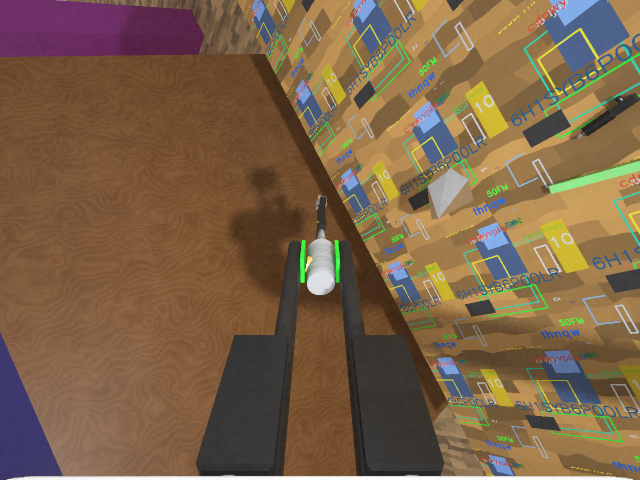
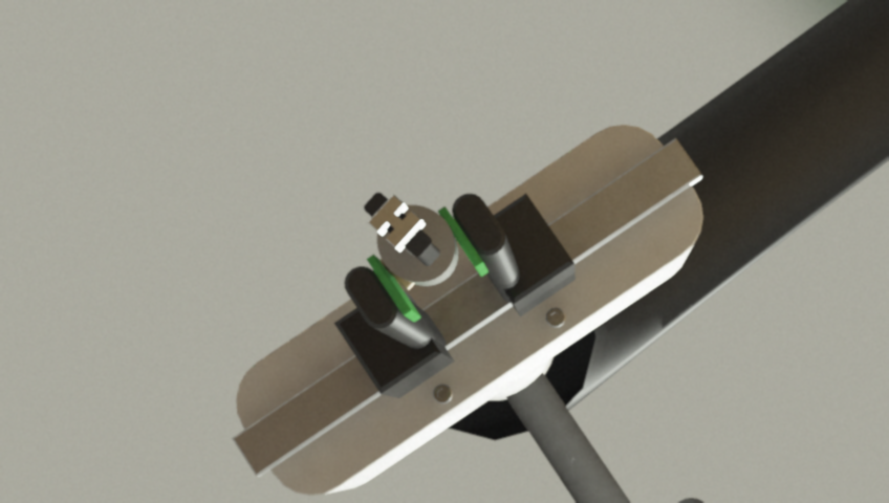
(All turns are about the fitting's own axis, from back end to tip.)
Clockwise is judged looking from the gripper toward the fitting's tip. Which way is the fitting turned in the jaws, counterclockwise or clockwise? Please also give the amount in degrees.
clockwise, 14°

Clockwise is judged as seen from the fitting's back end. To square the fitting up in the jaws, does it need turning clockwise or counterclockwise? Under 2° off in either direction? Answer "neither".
counterclockwise
